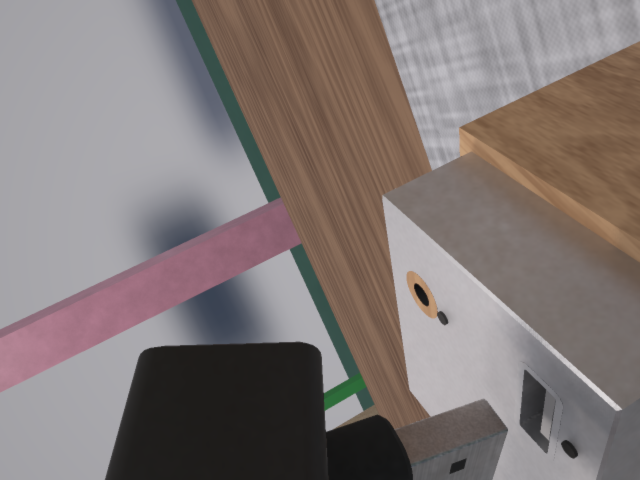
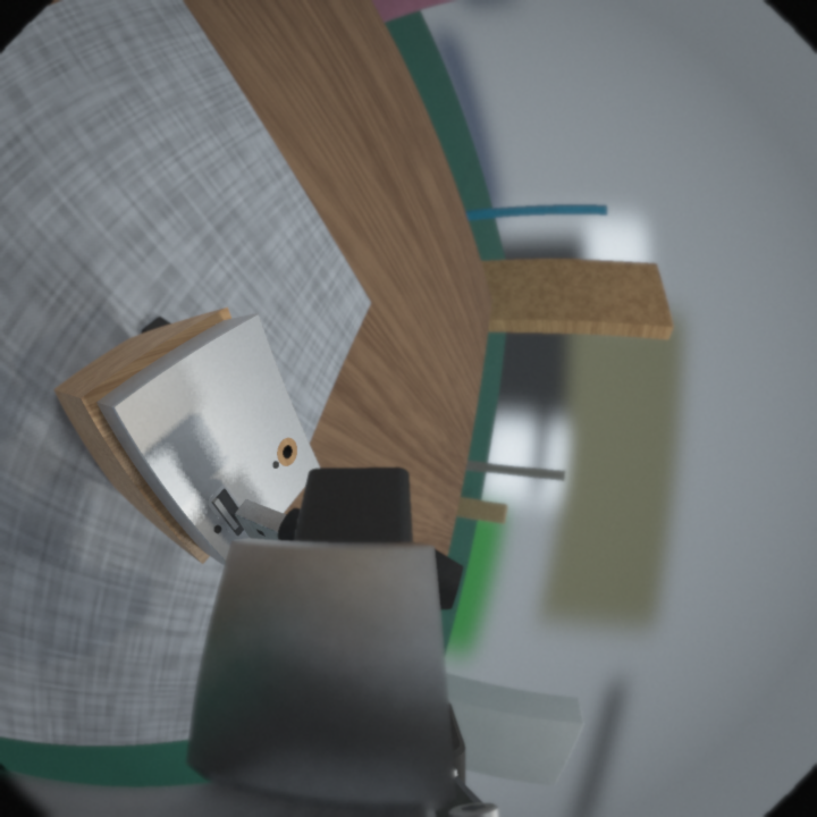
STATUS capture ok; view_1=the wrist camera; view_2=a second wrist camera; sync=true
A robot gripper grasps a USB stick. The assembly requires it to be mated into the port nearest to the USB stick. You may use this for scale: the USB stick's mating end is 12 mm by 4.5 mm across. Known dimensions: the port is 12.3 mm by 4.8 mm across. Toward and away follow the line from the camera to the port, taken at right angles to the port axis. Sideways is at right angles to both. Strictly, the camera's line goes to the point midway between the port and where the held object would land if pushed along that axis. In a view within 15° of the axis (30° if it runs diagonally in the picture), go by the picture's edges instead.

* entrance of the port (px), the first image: [536, 412]
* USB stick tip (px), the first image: [487, 445]
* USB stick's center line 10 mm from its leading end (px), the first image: [408, 475]
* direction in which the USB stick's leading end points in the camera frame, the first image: [0.93, -0.22, 0.29]
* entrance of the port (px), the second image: [231, 513]
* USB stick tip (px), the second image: [249, 522]
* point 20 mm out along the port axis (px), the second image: [291, 540]
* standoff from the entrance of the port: 7.1 mm
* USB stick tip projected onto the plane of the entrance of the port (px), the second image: [230, 513]
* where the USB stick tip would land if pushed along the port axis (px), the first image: [537, 413]

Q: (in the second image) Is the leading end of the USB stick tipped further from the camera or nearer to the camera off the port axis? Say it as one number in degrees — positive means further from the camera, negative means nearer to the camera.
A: -13

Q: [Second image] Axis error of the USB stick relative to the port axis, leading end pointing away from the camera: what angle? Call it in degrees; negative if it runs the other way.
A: -13

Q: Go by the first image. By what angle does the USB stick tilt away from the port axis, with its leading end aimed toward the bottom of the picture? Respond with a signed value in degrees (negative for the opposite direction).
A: +10

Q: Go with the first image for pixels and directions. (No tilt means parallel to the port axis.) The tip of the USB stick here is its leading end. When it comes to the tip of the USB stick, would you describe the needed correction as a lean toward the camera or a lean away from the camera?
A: Toward
